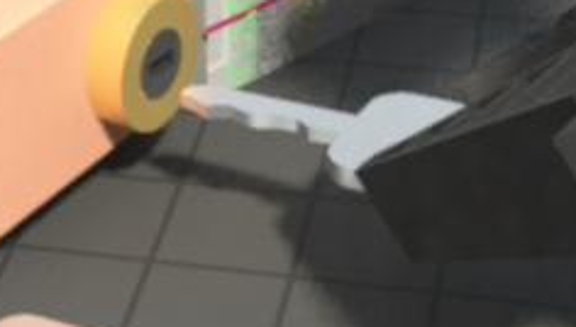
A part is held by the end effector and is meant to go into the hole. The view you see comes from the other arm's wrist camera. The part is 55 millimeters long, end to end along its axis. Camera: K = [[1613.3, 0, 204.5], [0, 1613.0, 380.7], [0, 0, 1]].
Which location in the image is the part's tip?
(184, 96)
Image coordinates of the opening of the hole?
(161, 64)
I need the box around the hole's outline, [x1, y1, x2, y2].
[148, 46, 173, 81]
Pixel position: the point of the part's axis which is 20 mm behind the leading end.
(291, 119)
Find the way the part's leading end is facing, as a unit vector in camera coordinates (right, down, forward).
[-0.87, -0.26, 0.41]
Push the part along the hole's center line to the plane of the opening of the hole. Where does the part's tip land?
(146, 84)
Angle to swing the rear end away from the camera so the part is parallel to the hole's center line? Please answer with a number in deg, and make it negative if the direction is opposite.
-1
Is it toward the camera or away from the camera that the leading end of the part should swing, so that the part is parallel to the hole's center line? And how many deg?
1 degree away
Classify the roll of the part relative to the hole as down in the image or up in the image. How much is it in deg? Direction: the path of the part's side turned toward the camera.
Can't tell exactly from this view: probably between 22 degrees up and 7 degrees down. A closer look or another angle would help.
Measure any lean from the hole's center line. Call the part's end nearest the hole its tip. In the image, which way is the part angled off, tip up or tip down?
Tip down
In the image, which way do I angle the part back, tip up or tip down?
Tip up
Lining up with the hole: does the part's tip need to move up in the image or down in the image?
Up
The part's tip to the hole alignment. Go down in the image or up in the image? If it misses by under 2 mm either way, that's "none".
Up
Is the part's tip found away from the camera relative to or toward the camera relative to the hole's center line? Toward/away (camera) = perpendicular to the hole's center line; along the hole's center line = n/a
Toward
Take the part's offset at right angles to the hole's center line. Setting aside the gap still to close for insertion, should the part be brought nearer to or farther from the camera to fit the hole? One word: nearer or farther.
farther
